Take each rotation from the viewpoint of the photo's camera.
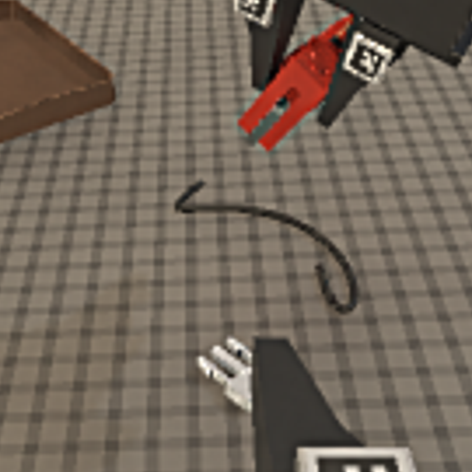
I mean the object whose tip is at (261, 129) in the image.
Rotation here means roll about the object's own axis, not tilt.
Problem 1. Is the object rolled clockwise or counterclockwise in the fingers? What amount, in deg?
18.7 deg clockwise
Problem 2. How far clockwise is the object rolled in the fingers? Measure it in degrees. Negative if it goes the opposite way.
18.7
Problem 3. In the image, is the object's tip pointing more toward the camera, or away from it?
toward
